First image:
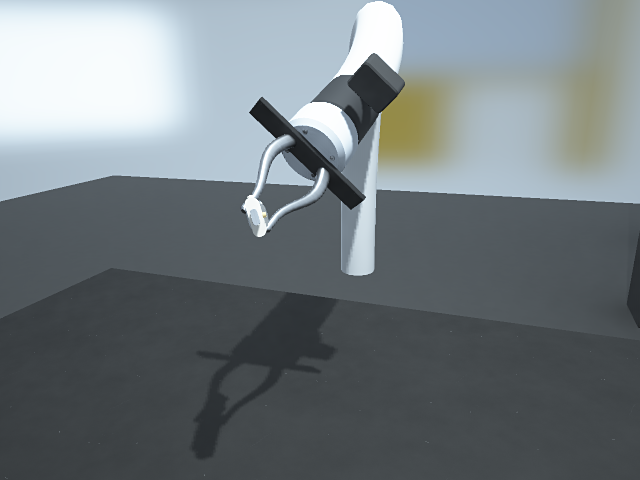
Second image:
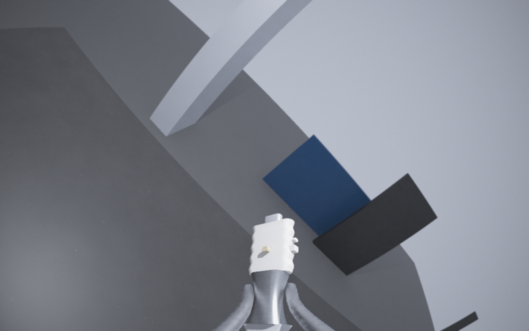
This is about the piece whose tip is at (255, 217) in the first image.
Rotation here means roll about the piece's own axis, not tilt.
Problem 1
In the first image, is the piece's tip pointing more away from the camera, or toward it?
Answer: toward
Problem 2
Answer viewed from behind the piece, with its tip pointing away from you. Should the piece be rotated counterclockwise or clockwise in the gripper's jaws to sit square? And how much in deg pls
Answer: 31° clockwise
